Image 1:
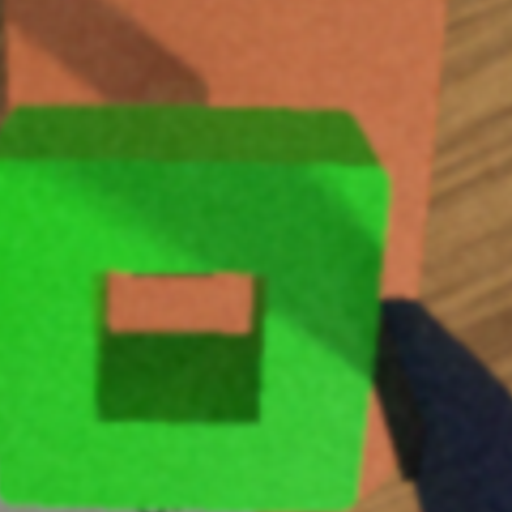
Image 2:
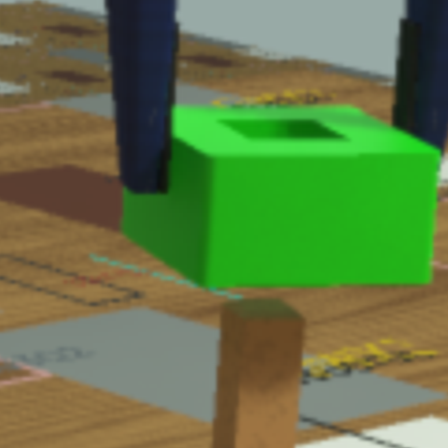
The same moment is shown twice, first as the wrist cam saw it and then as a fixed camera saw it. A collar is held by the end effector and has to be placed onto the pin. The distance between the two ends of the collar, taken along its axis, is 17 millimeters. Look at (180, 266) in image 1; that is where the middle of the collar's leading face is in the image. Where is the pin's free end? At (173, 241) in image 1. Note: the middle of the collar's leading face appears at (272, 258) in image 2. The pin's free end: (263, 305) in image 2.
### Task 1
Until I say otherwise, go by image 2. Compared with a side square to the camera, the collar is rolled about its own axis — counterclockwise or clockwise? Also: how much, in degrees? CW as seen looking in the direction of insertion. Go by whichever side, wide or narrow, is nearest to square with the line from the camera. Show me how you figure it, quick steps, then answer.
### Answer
Across its leading end, its midline runs from (157, 260) to (386, 256)
Square to the camera, that would run from (150, 250) to (395, 267)
So it's rolled about 22° counterclockwise
Final answer: counterclockwise, 22°
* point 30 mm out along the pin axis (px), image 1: (168, 391)
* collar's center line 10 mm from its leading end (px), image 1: (179, 312)
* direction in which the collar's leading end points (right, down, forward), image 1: [0.00, -0.40, 0.91]
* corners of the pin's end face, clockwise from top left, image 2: (229, 299), (279, 298), (298, 311), (248, 312)
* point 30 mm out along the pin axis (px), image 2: (280, 80)
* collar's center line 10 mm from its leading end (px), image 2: (277, 183)
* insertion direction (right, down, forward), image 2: [-0.05, 0.98, 0.21]
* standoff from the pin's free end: 6.3 mm
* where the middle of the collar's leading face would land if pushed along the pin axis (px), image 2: (269, 305)
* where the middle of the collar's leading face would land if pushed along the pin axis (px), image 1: (181, 242)
